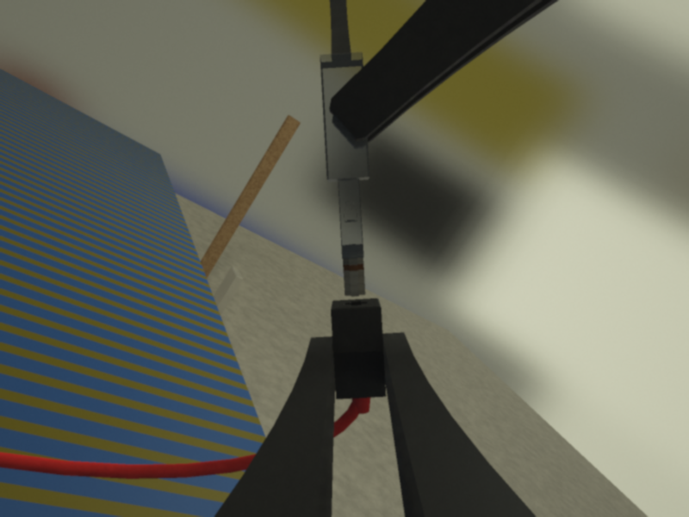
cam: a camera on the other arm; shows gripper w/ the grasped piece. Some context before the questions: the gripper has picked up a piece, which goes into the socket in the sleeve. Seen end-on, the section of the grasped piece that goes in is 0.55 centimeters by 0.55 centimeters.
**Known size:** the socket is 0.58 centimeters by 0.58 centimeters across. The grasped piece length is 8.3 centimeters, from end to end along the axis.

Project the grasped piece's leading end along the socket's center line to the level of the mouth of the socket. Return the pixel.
(355, 303)
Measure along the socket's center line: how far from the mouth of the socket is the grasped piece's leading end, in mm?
2 mm
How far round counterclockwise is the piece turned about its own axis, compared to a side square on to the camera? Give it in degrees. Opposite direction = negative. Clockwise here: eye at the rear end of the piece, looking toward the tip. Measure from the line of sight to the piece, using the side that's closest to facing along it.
0
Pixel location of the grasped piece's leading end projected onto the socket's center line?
(355, 294)
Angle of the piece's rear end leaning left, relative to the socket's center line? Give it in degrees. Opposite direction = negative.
0
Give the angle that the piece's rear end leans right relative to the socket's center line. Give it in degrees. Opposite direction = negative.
0
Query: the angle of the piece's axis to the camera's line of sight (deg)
80
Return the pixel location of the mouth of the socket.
(355, 303)
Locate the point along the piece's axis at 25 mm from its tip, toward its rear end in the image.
(349, 201)
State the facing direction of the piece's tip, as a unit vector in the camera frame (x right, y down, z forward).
[0.06, 0.99, 0.10]
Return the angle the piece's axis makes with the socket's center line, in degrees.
0
